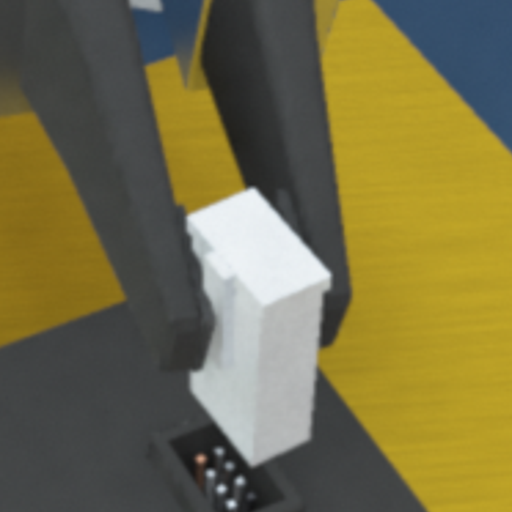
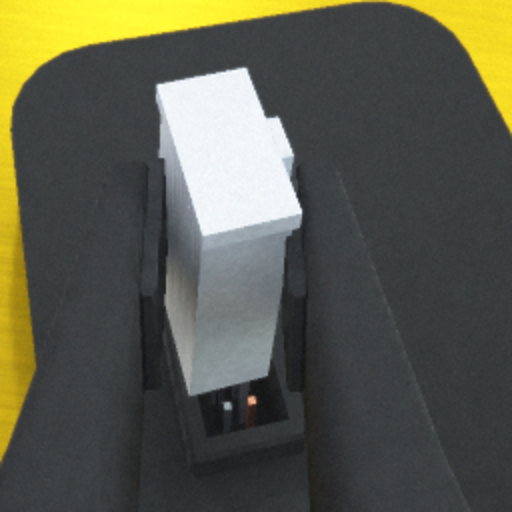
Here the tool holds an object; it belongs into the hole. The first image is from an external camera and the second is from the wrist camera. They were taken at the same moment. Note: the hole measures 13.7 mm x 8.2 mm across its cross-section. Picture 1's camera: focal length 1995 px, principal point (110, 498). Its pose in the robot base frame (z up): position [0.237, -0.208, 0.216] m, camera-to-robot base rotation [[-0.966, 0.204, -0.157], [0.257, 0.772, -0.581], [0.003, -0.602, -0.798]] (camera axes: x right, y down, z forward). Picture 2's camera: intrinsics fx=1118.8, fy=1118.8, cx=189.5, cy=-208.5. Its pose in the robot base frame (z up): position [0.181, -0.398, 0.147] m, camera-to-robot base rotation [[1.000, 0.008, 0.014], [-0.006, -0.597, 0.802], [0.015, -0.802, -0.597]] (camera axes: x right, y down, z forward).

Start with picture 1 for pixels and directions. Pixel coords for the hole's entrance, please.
(226, 469)
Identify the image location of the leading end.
(249, 415)
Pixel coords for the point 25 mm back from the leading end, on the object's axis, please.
(257, 262)
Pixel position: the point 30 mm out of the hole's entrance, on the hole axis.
(240, 292)
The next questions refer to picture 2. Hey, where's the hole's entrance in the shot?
(231, 358)
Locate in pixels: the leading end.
(208, 320)
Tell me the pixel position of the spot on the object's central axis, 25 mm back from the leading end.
(224, 163)
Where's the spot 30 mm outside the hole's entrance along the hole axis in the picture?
(244, 182)
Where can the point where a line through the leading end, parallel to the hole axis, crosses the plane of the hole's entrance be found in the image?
(206, 364)
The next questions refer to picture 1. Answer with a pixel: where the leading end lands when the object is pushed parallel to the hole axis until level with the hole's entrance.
(245, 461)
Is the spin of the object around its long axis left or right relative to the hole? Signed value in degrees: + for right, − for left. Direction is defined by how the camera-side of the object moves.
3
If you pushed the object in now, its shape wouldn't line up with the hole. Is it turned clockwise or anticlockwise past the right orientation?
It's turned anticlockwise past it.
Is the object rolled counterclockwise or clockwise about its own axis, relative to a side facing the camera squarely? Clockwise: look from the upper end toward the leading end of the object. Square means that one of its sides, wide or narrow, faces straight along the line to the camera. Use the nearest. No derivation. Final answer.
counterclockwise
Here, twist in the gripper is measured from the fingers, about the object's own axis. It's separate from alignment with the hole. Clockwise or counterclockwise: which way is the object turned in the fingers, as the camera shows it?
counterclockwise
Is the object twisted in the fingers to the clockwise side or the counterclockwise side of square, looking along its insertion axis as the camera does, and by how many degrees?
the counterclockwise side, 16 degrees
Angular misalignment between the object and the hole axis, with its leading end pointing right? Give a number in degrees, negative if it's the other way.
1
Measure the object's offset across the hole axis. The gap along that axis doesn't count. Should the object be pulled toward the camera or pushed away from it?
pulled
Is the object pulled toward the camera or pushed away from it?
pushed
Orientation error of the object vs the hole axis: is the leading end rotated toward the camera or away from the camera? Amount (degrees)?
0°
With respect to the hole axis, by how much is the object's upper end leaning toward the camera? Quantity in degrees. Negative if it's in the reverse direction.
0
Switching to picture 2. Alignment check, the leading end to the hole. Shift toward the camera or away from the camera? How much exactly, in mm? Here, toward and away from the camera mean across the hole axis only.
away, 0.8 mm
